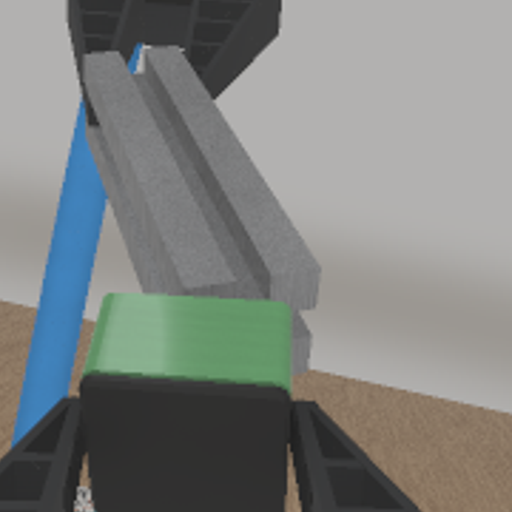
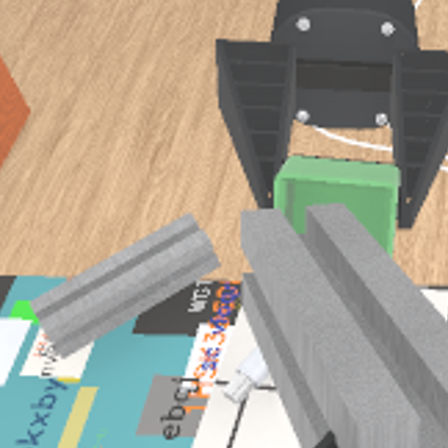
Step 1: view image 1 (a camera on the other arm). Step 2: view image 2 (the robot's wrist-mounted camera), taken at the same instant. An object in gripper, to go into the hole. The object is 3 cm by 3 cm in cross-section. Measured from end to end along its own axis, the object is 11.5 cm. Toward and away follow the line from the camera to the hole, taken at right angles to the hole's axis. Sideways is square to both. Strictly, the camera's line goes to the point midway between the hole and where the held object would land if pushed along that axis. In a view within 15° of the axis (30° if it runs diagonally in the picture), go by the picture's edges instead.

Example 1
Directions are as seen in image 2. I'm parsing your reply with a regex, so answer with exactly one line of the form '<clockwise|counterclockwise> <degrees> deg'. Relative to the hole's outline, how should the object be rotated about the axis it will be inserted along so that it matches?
clockwise 3 deg
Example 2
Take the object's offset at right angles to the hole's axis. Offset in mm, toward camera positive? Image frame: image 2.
-5.1 mm
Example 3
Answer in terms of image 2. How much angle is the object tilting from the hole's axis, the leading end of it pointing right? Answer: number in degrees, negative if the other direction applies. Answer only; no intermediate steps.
-21
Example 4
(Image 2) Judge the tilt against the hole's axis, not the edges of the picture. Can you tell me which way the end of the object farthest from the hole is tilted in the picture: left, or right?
Right
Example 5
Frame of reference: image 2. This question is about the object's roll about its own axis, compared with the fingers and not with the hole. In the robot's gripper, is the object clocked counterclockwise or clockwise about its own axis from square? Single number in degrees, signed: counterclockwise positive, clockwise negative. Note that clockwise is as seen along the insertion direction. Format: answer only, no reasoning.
0
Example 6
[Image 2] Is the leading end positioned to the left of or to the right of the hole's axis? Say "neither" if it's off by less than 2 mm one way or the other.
Left
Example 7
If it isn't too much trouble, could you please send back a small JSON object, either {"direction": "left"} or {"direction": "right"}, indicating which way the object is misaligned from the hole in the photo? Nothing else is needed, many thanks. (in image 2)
{"direction": "left"}
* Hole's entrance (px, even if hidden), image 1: (197, 366)
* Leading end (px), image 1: (249, 333)
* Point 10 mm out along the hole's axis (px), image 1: (201, 332)
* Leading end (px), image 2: (292, 255)
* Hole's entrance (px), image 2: (332, 236)
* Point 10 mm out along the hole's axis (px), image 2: (328, 247)
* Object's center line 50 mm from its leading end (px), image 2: (338, 329)
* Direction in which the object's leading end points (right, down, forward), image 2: [-0.34, -0.28, 0.90]
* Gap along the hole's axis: 13.2 mm
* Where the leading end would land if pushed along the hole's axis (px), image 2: (299, 240)
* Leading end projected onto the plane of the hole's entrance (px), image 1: (246, 377)
